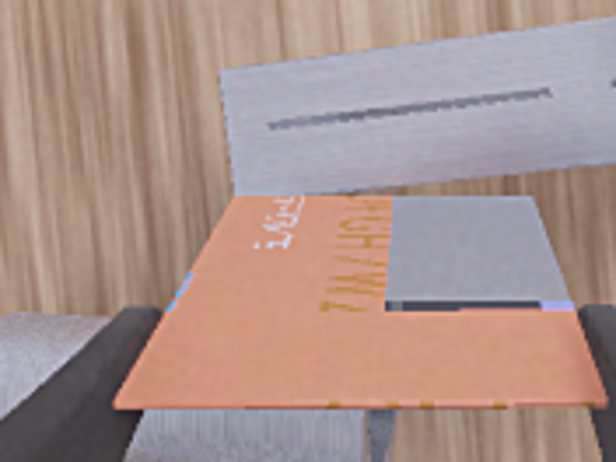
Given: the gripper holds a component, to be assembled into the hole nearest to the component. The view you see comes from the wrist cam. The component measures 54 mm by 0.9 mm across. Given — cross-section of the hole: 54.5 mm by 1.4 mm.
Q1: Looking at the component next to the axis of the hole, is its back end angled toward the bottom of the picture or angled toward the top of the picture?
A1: Down
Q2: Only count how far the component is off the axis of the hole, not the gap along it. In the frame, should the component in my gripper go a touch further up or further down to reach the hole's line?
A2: up
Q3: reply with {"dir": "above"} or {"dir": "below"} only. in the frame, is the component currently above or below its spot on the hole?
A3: {"dir": "below"}
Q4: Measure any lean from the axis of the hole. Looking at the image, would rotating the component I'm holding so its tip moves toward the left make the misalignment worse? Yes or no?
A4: Yes
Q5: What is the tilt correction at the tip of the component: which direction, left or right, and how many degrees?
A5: Right, 13°
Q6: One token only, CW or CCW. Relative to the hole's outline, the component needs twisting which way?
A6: CCW
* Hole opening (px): (404, 110)
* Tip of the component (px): (383, 198)
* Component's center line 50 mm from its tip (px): (373, 292)
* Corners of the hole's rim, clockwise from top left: (270, 122), (543, 89), (544, 97), (271, 129)
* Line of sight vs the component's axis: 15°
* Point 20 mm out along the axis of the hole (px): (376, 117)
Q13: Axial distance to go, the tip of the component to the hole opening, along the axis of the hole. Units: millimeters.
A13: Hard to tell from nearly end-on: probably 0 to 23 mm. A look from the side would settle it.
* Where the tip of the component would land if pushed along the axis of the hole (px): (392, 192)
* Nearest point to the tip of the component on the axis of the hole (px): (394, 112)
